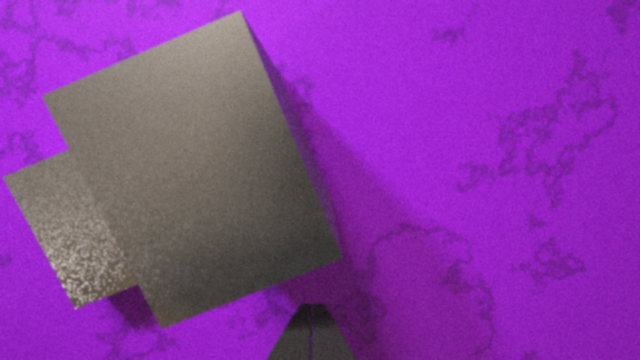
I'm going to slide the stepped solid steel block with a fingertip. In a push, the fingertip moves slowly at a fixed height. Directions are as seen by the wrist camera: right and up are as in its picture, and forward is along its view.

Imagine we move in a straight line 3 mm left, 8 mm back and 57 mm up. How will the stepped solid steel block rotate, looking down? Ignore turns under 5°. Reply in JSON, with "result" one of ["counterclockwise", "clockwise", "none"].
{"result": "counterclockwise"}
